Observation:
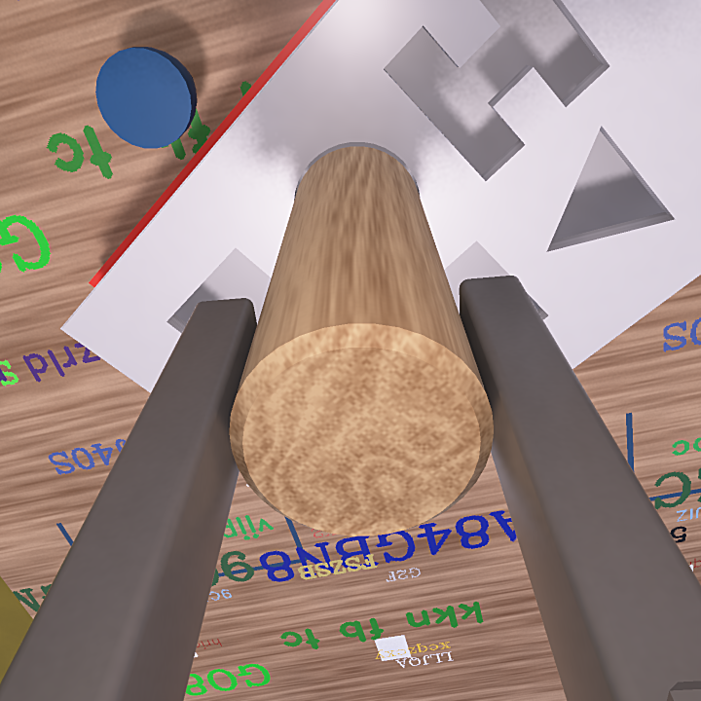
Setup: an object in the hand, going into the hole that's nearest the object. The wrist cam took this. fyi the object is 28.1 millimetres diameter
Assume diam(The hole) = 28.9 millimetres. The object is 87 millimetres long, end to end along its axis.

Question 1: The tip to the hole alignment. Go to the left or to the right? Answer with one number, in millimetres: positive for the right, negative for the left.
0
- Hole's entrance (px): (357, 207)
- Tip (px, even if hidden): (357, 208)
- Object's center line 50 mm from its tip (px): (358, 301)
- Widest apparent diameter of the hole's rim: 126 px
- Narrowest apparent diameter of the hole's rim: 124 px
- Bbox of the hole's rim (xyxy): [294, 142, 420, 266]
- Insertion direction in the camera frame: [0.00, -0.49, 0.87]
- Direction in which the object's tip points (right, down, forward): [0.00, -0.49, 0.87]
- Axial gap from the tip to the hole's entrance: 1 mm
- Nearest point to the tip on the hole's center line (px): (357, 208)
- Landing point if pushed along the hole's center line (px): (357, 207)
